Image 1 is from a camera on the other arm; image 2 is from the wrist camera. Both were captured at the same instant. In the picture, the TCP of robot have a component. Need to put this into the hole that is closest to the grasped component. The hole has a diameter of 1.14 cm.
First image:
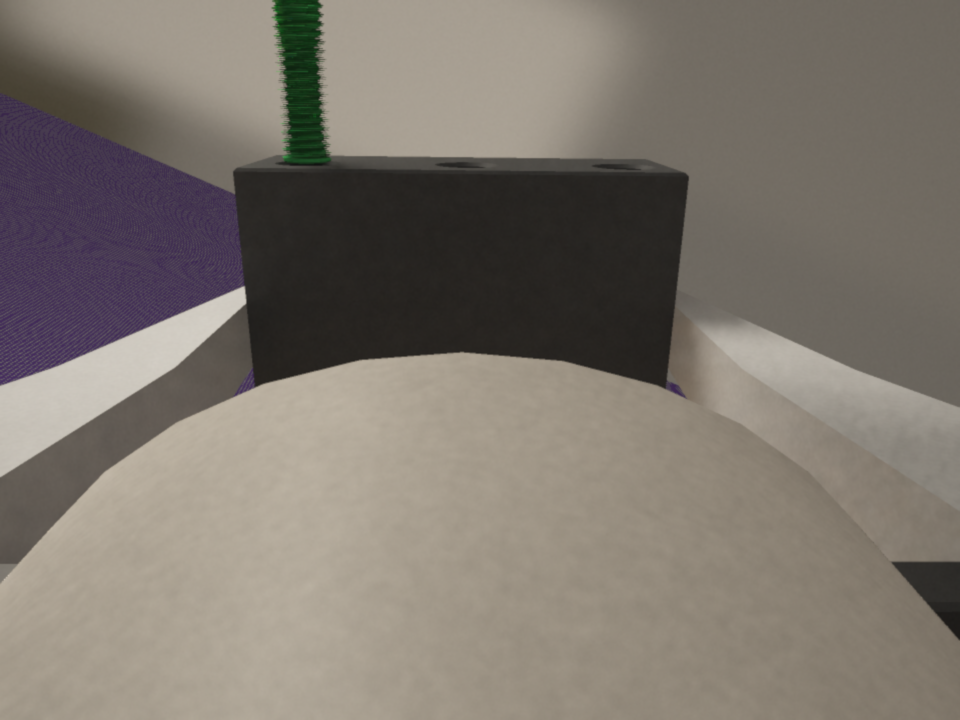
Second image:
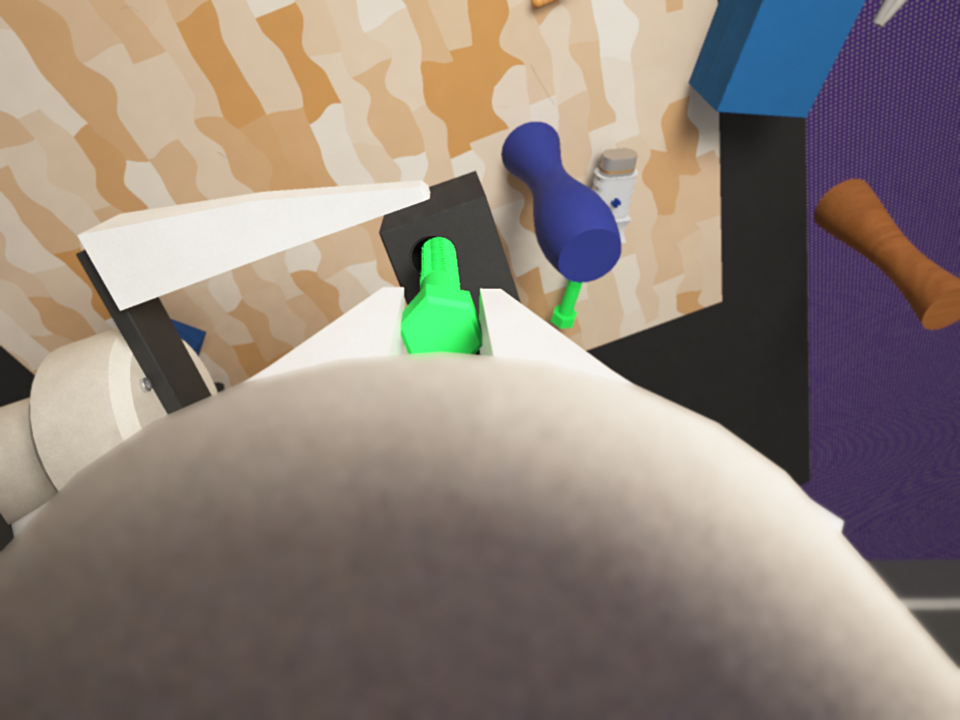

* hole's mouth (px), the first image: (308, 163)
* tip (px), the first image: (307, 161)
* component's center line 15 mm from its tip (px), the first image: (302, 82)
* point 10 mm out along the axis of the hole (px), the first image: (304, 110)
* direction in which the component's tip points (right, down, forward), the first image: [-0.01, 0.94, 0.34]
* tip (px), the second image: (438, 253)
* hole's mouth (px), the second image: (431, 257)
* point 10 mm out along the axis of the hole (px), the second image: (431, 267)
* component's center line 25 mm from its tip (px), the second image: (439, 278)
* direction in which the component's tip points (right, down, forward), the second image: [-0.06, -0.39, 0.92]
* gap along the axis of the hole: 0.1 mm
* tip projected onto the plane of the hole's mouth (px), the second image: (438, 253)
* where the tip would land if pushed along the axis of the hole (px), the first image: (307, 162)

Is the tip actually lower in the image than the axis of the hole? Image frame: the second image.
no

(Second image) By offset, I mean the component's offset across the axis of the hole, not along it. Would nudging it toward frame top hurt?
Yes

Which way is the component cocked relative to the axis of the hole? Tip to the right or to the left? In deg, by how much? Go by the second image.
0.0 degrees
